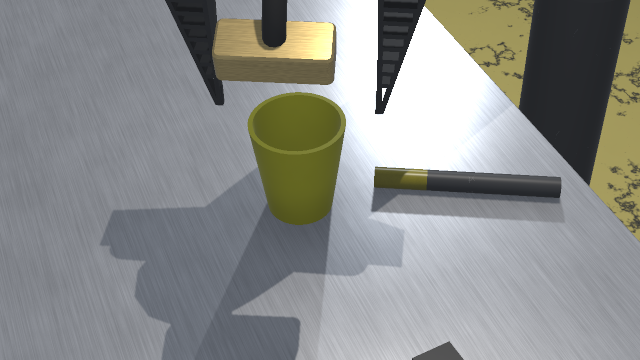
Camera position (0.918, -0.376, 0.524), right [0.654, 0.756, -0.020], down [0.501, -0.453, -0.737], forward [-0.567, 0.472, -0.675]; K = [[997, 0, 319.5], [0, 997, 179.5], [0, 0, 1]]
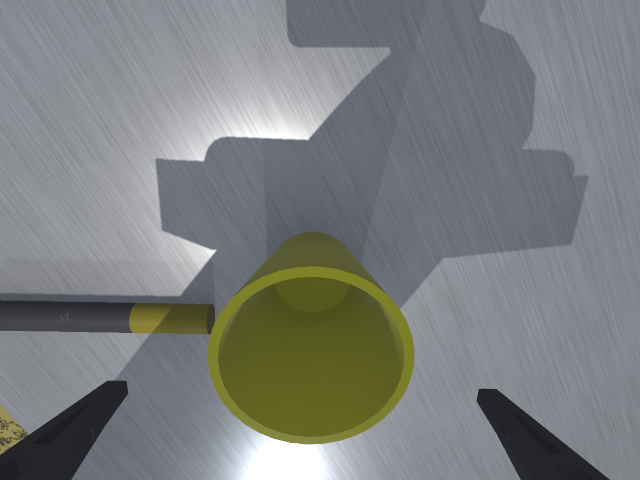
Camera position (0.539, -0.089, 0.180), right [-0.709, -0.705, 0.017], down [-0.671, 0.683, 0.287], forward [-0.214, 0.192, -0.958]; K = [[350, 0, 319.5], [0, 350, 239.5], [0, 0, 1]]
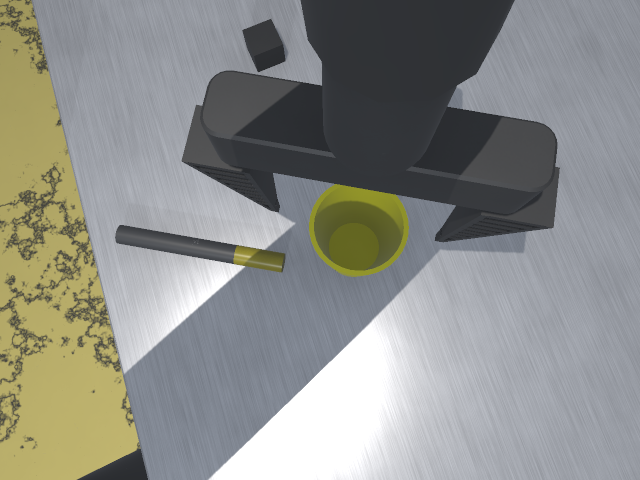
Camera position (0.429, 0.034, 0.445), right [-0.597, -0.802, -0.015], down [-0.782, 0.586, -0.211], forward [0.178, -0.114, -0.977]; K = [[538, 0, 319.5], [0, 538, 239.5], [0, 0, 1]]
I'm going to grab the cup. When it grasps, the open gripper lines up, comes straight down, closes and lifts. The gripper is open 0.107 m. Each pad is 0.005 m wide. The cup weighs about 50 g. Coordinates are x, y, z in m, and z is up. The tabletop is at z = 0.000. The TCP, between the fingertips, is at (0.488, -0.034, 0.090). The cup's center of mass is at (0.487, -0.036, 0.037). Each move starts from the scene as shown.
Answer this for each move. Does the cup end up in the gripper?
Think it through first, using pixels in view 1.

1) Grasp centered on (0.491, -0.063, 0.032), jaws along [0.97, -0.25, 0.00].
Open fingertips: (244, 147) and (305, 237)
Their height above the table: 0.032 m
Way in: clear.
The fingers overlap it by 0.046 m from their tips.
They meet a corner or a slope.
That's too steep for friction to hold.
Answer: No

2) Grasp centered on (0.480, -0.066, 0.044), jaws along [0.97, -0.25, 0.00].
Open fingertips: (232, 130) and (291, 218)
Their height above the table: 0.044 m
Way in: clear.
The fingers overlap it by 0.035 m from their tips.
They meet a corner or a slope.
That's too steep for friction to hold.
Answer: No

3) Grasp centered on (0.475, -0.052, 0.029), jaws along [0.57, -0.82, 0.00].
Open fingertips: (251, 224) and (291, 130)
Their height above the table: 0.029 m
Way in: clear.
The fingers overlap it by 0.049 m from their tips.
Width at the pads: 0.061 m
Once gripped, the pads press on it about 20° from head-on.
Weight: about 50 g
Center of mass: (298, 165), 0.019 m horizontally from the middle of where it's gripped
The pads can hold that.
Answer: Yes
